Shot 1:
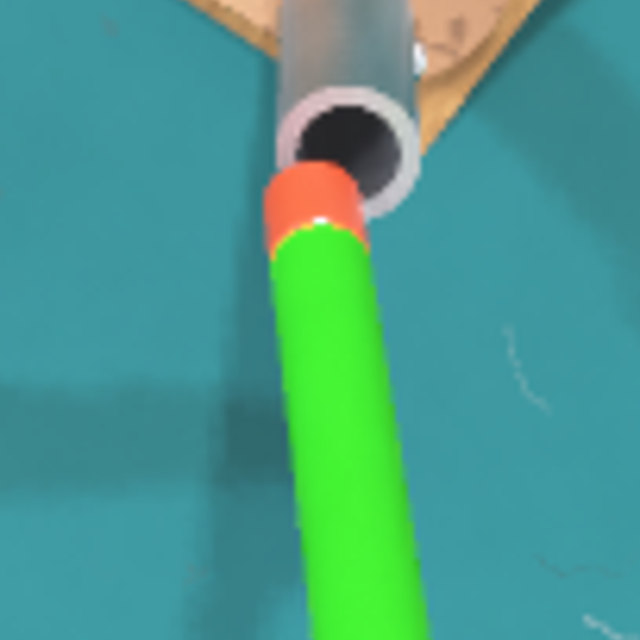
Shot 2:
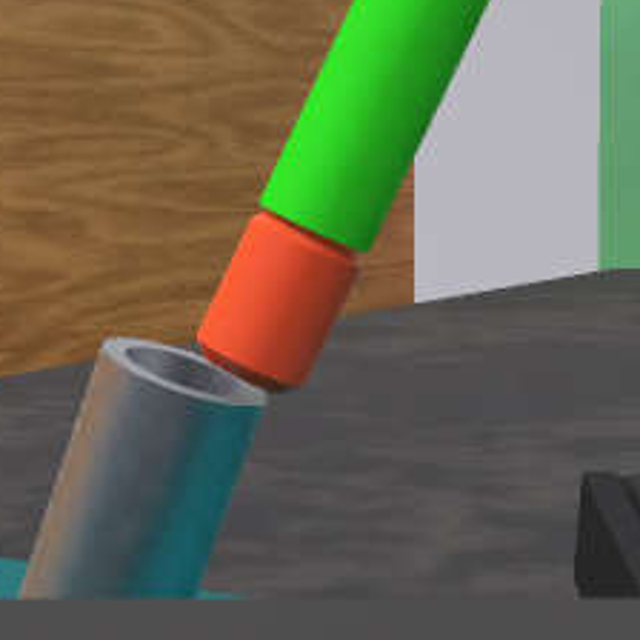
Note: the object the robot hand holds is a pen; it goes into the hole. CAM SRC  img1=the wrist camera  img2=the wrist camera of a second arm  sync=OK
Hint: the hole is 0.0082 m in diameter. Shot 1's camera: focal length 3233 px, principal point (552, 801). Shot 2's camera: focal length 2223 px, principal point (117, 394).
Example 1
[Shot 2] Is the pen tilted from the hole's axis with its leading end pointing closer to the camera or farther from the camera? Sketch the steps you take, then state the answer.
If it were straight, the pen would be seen about 77° from end-on
It's seen about 83° from end-on
Its rear end leans 83 - 77 = 6° farther from the camera, so its leading end points closer to the camera
So: Closer
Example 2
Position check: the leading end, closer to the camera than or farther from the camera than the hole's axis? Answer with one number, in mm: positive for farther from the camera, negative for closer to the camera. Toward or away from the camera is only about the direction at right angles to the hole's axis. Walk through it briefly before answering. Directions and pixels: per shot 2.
Shot 2: leading end at (244, 375), hole at (184, 371)
Shot 1: leading end at (311, 198), hole at (348, 154)
Let g be the gap along the axis, d the offset away from shot 2's camera, and s the offset to the right in shot 2
s ≈ 3.7 mm
In shot 2 it looks 1.0 mm out along the axis: 0.97 g + 0.23 d = 1.0
In shot 1 it looks -2.9 mm across the axis (right is positive): 0.97 d - 0.26 s = -2.9
Solving: g = 1.5 mm, d = -2.0 mm
So: -2.0
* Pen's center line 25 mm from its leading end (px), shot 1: (335, 372)
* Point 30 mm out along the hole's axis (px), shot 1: (350, 316)
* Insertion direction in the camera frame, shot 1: [-0.06, -0.55, 0.83]
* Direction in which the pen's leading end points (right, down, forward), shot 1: [-0.12, -0.65, 0.75]
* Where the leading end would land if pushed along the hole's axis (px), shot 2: (236, 397)
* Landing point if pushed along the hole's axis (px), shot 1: (311, 191)
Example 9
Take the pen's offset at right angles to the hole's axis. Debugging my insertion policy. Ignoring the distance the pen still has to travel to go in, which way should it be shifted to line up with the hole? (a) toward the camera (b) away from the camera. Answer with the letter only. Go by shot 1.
a
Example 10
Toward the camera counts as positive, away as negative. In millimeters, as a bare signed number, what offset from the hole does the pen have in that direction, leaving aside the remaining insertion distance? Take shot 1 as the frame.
-3.1
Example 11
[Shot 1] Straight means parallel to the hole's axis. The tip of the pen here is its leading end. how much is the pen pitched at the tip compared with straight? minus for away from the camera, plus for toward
+7°
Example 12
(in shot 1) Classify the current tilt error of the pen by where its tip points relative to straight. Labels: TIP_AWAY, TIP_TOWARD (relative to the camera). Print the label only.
TIP_TOWARD
